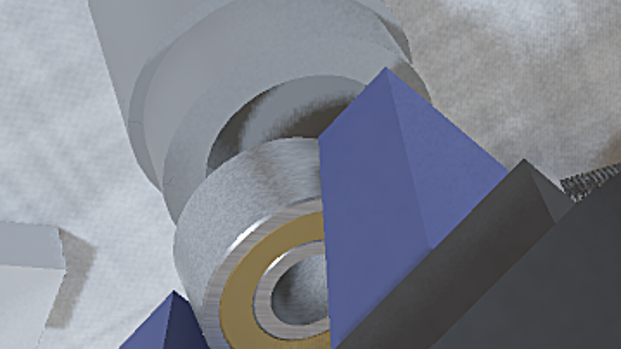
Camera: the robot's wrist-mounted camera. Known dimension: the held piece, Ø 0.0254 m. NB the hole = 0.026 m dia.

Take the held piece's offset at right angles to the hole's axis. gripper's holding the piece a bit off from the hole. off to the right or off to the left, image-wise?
to the left
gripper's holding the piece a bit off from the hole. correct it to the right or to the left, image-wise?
to the right
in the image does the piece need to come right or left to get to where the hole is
right
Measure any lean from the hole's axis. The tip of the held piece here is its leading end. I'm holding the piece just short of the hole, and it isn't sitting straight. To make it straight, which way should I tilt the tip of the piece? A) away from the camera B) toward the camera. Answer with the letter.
B
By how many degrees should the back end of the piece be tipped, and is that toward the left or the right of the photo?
5°, toward the left.
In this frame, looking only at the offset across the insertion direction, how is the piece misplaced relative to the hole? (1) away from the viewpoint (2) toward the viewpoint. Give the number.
2
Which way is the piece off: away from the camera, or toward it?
toward
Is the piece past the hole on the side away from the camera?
No
